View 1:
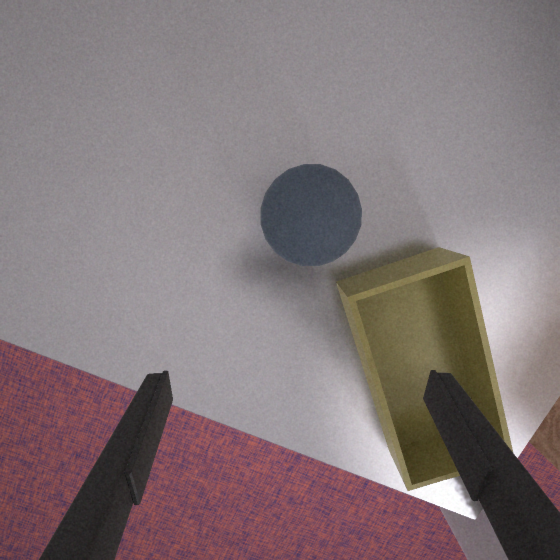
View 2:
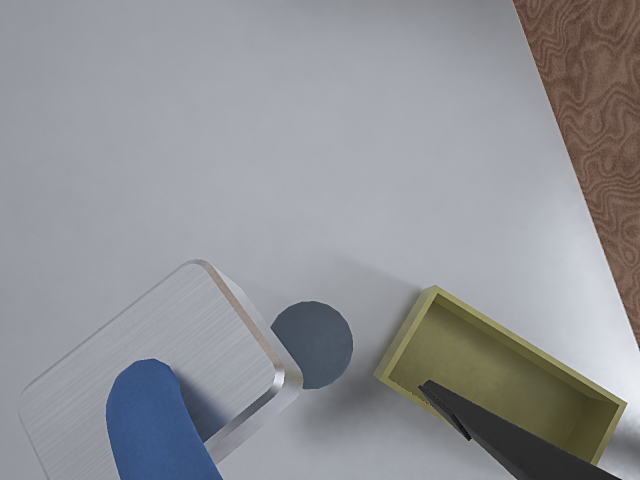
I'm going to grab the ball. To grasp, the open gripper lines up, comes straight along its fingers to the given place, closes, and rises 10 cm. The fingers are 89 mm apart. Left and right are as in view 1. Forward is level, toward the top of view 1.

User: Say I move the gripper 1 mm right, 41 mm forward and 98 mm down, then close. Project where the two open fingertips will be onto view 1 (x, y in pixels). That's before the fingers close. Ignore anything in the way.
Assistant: (213, 235) and (364, 236)

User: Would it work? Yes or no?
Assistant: Yes

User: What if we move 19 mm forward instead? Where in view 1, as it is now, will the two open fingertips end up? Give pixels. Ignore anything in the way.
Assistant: (167, 333) and (431, 333)

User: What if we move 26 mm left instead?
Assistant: (94, 385) and (351, 384)

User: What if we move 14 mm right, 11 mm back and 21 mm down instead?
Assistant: (222, 381) and (436, 380)

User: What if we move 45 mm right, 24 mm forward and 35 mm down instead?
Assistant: (295, 290) and (500, 291)

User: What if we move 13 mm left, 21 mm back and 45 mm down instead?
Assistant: (171, 378) and (357, 378)

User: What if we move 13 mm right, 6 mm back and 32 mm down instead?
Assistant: (221, 359) and (424, 358)

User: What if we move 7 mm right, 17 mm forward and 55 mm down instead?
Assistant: (213, 295) and (396, 296)

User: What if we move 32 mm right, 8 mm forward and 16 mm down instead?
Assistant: (265, 345) and (493, 345)
